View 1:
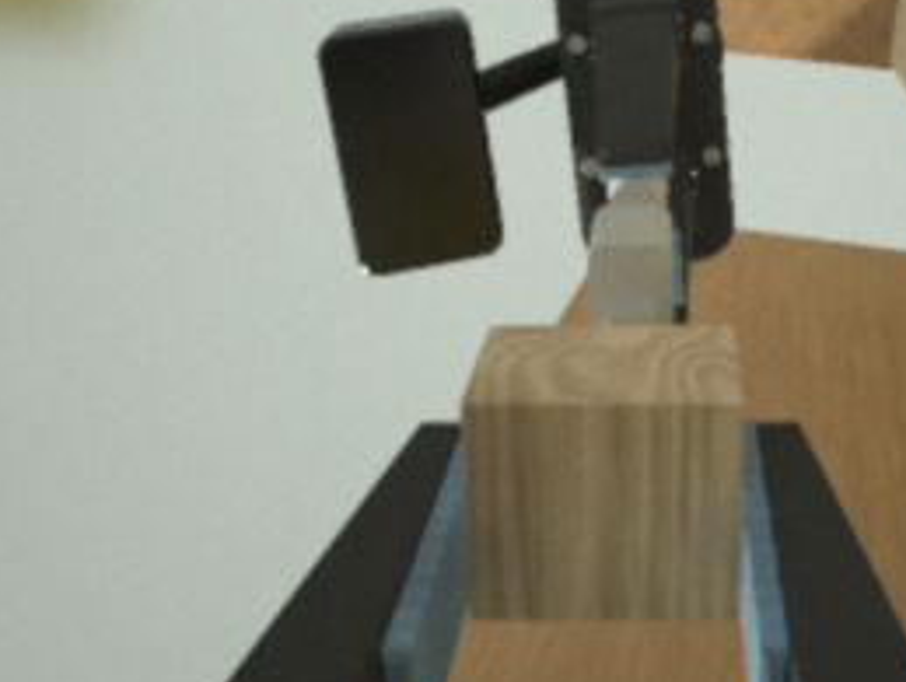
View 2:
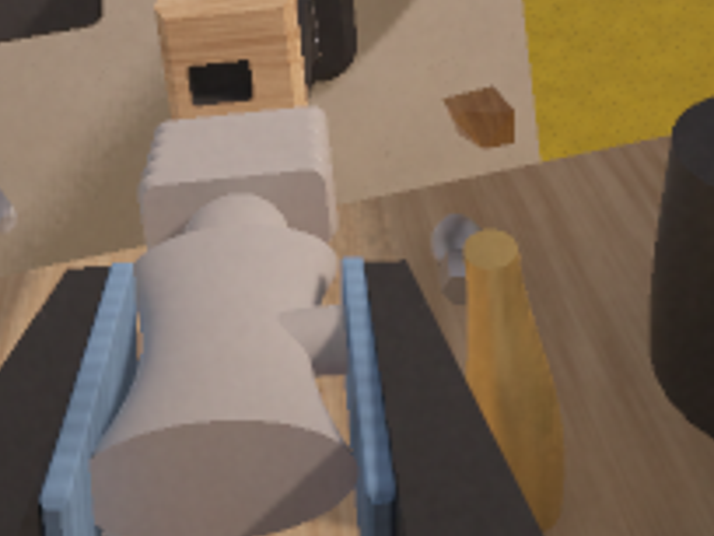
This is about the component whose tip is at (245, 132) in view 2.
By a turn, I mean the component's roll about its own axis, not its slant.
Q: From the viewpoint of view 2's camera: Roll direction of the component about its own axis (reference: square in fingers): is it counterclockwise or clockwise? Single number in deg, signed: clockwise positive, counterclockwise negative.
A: -5

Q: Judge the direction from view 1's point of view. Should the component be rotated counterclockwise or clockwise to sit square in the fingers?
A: counterclockwise
